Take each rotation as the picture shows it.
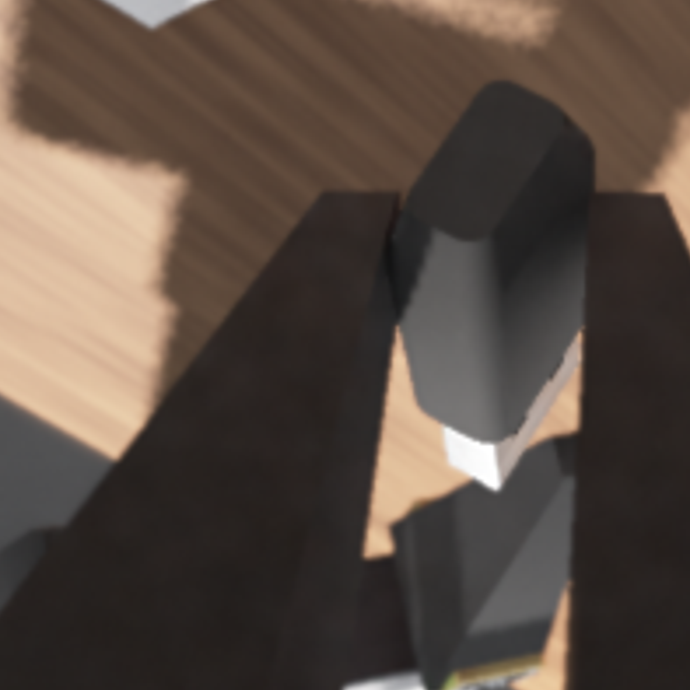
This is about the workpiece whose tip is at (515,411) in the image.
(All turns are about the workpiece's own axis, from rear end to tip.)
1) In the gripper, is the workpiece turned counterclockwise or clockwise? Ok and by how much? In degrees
clockwise, 29 degrees
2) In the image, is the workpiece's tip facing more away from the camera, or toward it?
away
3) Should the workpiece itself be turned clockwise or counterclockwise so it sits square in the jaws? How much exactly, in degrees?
counterclockwise, 29 degrees
